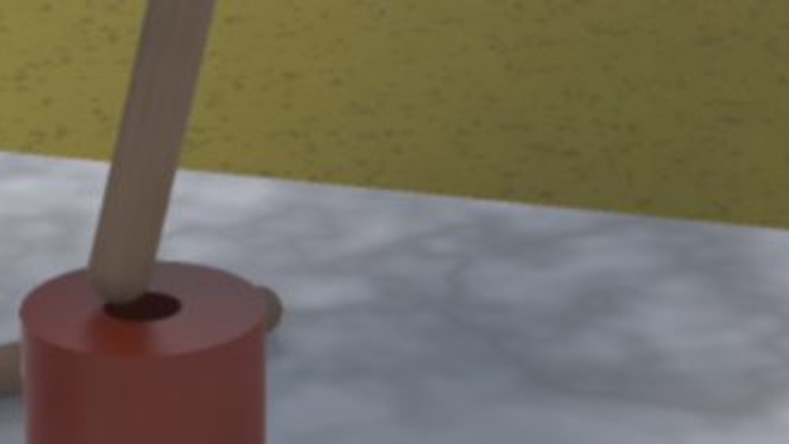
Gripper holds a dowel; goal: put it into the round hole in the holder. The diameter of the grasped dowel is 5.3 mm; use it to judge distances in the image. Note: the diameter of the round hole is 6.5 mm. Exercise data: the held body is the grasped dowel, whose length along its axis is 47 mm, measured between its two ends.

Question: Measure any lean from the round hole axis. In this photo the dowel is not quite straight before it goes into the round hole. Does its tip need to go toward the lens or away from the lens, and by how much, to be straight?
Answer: Away from the lens, 10°
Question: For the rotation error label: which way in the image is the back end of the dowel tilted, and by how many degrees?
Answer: Right, 14°
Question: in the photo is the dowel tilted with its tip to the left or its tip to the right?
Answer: left
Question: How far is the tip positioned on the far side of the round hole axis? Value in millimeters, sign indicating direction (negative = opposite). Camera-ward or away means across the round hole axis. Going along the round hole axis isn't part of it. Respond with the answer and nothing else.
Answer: 0
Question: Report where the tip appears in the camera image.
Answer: (112, 301)
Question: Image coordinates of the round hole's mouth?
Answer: (142, 306)
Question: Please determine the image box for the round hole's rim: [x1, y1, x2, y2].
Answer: [102, 291, 182, 322]
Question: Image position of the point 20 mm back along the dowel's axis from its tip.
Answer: (168, 60)
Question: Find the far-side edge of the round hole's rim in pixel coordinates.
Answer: (141, 291)
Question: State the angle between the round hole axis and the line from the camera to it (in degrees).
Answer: 67 degrees
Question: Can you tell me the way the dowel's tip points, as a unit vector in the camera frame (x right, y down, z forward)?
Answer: [-0.20, 0.92, 0.34]
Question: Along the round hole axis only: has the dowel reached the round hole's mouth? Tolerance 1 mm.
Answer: Yes
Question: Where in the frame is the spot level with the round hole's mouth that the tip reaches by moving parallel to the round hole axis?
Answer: (112, 305)
